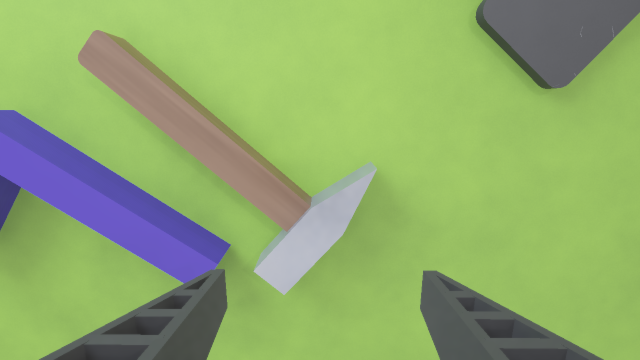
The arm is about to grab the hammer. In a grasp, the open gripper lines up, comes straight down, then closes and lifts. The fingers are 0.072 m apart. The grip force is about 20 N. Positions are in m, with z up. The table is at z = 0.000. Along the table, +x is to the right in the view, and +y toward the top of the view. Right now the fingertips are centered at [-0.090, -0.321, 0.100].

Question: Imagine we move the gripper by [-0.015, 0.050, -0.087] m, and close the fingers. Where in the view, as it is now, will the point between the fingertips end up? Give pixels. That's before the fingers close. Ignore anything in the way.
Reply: [299, 133]

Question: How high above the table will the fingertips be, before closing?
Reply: 0.013 m

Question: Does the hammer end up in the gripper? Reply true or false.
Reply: false

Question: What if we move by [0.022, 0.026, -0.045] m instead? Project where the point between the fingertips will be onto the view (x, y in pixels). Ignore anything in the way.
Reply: [368, 189]

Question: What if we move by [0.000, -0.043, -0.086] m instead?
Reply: [323, 272]

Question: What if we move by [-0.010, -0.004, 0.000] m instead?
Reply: [295, 299]
